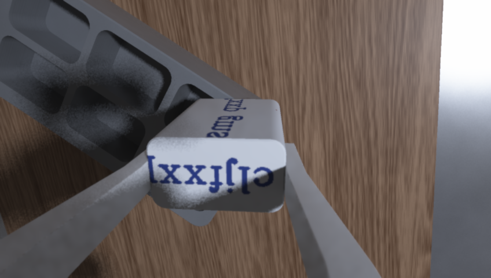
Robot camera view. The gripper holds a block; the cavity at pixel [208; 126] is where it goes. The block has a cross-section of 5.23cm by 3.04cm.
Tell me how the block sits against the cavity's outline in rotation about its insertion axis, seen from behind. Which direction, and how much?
Counterclockwise, 31.2 degrees
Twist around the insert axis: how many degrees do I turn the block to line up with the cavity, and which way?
31.2°, clockwise
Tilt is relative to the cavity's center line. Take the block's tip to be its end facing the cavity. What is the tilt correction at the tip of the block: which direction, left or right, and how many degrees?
Right, 6.6°
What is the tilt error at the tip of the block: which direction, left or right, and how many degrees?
Left, 6.6°
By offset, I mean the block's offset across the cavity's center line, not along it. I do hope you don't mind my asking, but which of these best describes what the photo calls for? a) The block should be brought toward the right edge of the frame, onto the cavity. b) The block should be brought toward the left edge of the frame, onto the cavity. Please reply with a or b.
b
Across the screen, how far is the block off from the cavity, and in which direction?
20.6 mm to the right
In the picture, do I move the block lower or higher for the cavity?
Move it lower in the picture.
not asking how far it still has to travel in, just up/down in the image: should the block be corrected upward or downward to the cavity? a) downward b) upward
a
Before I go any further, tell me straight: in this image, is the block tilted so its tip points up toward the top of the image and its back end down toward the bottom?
Yes
